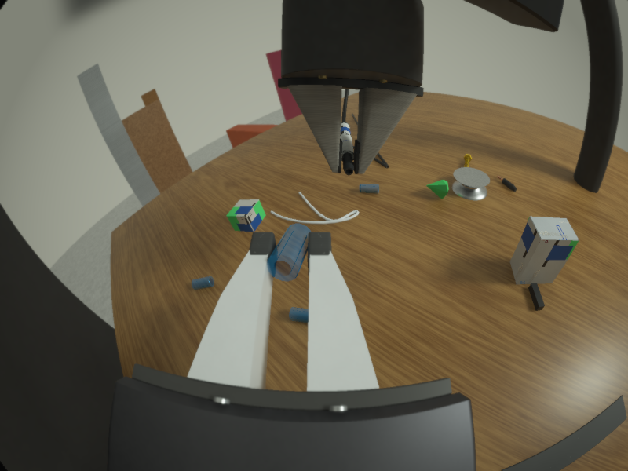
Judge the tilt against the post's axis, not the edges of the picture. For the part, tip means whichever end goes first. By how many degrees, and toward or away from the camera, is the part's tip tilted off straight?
14 degrees, away from the camera.

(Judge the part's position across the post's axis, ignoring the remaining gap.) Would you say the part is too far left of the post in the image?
Yes

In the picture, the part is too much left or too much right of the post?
Too much left

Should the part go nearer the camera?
Yes

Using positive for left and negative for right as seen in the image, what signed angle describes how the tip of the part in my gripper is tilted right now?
-8°

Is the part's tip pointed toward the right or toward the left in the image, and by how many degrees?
Toward the right, 8°

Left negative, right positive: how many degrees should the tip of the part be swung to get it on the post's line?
-8°
